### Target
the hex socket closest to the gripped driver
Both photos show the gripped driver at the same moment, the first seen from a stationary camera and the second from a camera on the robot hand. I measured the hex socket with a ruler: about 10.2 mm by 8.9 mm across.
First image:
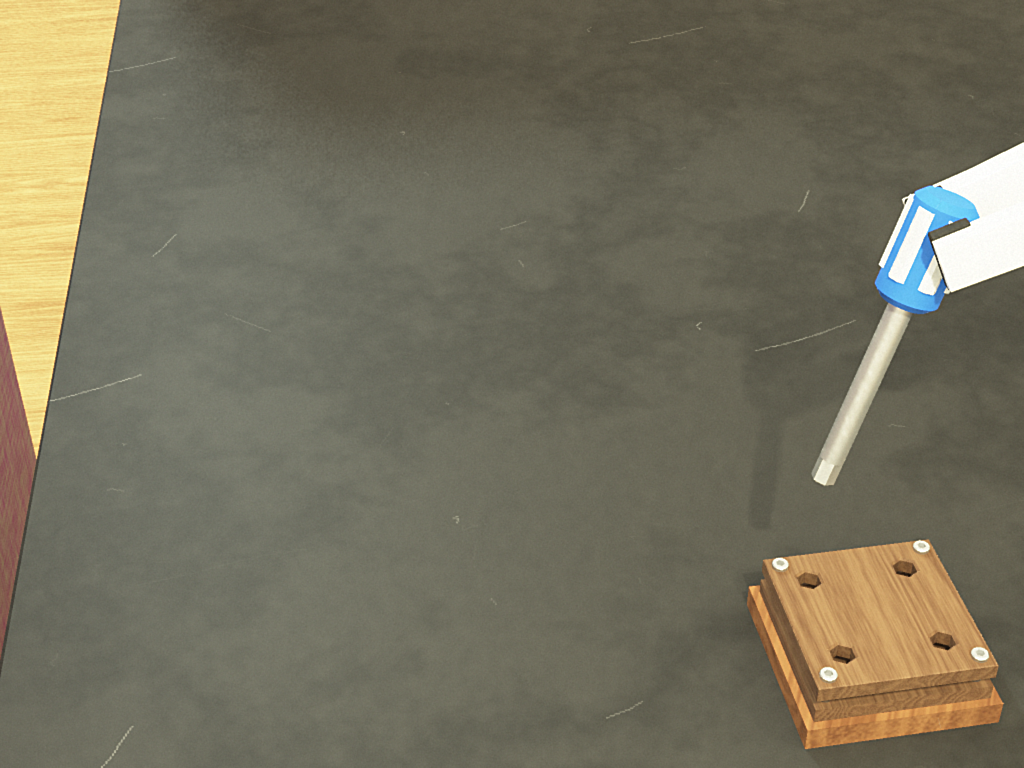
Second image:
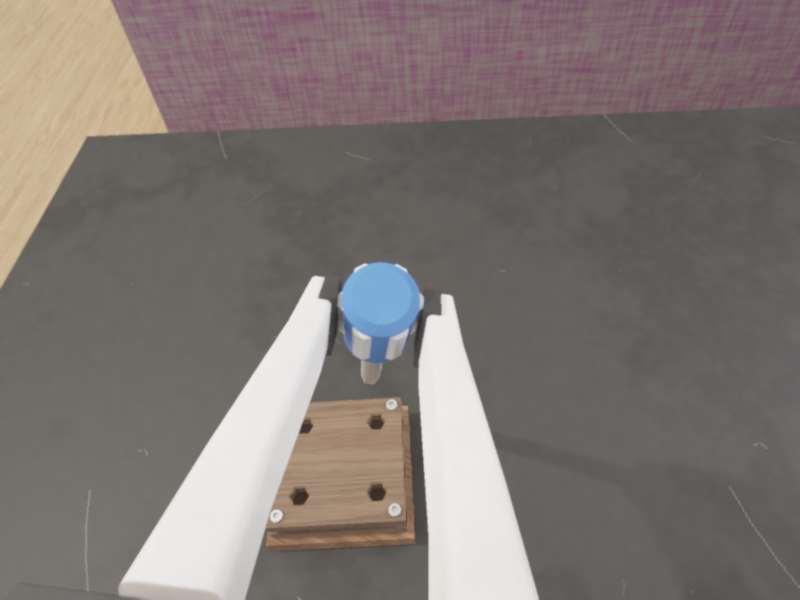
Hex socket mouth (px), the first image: (809, 579)
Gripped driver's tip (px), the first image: (821, 480)
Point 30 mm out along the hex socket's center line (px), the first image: (816, 523)
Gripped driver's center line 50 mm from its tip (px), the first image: (872, 369)
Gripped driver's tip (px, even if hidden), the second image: (370, 376)
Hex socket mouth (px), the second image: (376, 421)
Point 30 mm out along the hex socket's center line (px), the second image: (371, 396)
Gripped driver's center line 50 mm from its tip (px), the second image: (373, 352)
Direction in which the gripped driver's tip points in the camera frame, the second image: [-0.07, 0.33, 0.94]
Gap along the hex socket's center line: 51.1 mm
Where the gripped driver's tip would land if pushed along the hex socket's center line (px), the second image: (378, 421)
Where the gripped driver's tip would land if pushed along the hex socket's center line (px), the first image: (808, 576)
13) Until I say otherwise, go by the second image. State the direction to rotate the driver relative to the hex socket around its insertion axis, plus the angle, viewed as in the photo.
counterclockwise, 9°
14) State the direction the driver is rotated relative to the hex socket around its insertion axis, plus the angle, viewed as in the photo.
clockwise, 9°
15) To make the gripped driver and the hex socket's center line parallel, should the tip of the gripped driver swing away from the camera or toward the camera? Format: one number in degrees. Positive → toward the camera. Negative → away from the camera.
+20
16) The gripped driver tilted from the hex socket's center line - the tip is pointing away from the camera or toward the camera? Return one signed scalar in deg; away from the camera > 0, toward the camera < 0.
+20
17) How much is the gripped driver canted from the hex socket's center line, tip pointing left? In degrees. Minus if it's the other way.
+4
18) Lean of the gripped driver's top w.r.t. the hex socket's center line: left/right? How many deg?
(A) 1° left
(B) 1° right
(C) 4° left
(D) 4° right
D
